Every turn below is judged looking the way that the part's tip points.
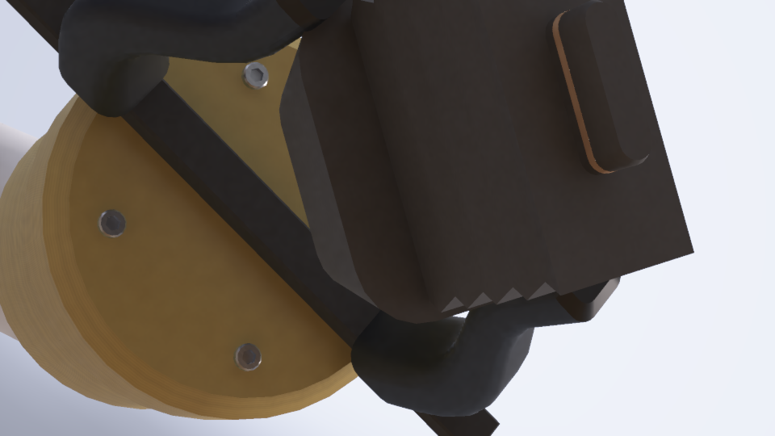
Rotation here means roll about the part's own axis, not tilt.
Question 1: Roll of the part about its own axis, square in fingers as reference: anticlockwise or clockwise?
anticlockwise
